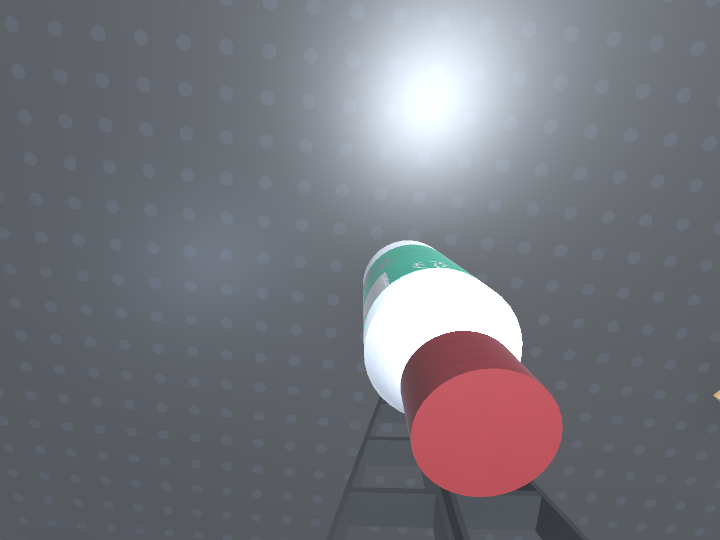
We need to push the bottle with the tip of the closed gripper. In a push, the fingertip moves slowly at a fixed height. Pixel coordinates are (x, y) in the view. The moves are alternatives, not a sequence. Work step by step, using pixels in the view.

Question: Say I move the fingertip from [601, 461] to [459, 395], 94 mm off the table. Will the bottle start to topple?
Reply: Center of mass: [423, 316]
The push is 94 mm up, and the edge of the base is 22 mm past the center of mass.
Tipping takes table friction over about 0.2, and most tables have more.
Answer: Yes.

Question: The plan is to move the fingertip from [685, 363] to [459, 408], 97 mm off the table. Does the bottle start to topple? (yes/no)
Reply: Center of mass: [423, 316]
The push is 97 mm up, and the edge of the base is 22 mm past the center of mass.
Tipping takes table friction over about 0.2, and most tables have more.
Answer: yes
